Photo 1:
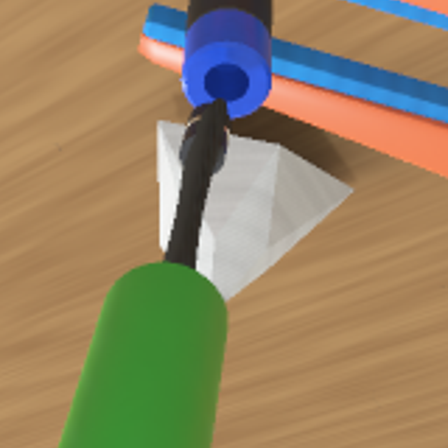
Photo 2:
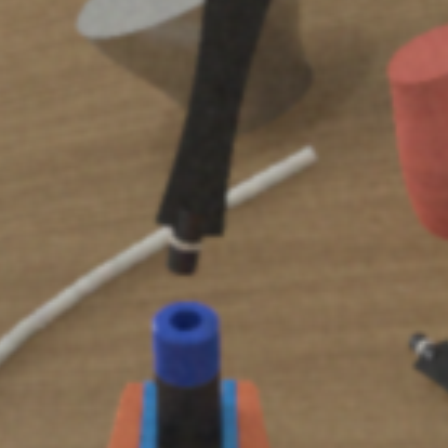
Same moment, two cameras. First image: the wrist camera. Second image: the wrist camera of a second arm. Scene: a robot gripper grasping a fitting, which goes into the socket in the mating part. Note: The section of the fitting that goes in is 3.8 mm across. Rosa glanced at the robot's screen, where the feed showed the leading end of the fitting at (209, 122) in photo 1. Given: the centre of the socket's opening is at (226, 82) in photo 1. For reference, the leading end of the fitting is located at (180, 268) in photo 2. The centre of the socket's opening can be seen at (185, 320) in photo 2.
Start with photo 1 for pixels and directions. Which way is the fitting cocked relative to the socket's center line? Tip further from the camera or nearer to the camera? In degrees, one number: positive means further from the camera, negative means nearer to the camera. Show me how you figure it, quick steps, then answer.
If it were straight, the fitting would be seen about 33° from end-on
It's seen about 20° from end-on
Its tail end leans 33 - 20 = 13° nearer to the camera, so its tip points further from the camera
=> 13
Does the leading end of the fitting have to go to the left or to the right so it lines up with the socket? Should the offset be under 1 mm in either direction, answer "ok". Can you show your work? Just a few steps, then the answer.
Tip at (209, 122), socket at (226, 82)
Gap along the axis ≈ 6.6 mm
Pushed straight in, it lands at (212, 83)
Its miss has a component of 14.2 px to the left
Scale that way ≈ 10.97 px/mm
Offset = 14.2 / 10.97 = 1.3 mm
=> Right
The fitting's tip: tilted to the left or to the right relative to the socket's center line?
Right
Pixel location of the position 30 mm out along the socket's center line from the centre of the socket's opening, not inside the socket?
(216, 289)
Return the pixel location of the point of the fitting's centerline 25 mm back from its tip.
(184, 234)
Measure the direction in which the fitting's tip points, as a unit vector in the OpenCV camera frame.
[0.01, -0.32, 0.95]
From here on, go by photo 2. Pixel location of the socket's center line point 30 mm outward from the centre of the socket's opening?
(177, 101)
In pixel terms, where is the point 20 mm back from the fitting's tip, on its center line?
(212, 117)
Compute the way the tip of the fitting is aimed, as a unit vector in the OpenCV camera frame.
[-0.19, 0.96, 0.23]
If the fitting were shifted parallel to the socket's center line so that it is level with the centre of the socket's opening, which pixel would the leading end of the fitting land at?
(182, 314)
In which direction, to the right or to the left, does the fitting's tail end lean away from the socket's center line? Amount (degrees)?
13° right
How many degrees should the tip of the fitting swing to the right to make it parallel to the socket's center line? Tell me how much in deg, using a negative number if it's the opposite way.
13
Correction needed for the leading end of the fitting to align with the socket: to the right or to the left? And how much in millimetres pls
0.4 mm right
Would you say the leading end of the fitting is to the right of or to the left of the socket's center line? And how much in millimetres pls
0.4 mm left
